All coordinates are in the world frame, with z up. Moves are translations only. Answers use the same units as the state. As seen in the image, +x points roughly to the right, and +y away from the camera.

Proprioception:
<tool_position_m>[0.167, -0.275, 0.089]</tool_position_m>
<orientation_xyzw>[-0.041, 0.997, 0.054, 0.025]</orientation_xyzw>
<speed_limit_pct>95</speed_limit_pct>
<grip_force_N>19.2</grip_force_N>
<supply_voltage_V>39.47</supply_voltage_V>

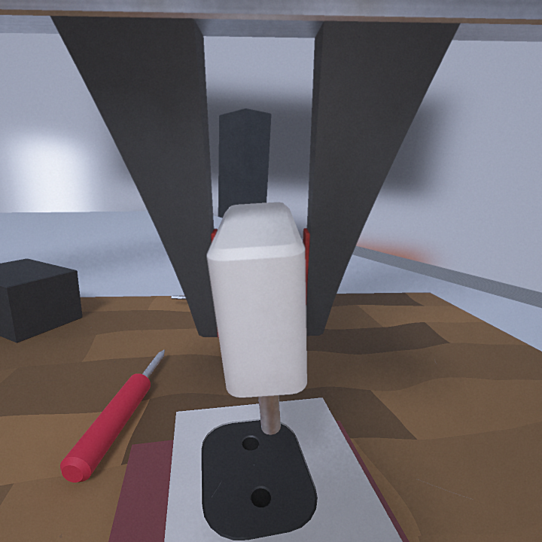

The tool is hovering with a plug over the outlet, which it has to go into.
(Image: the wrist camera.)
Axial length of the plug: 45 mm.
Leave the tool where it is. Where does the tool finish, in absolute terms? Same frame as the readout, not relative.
[0.167, -0.275, 0.089]

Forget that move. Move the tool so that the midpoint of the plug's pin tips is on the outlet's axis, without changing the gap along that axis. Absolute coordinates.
[0.164, -0.267, 0.089]
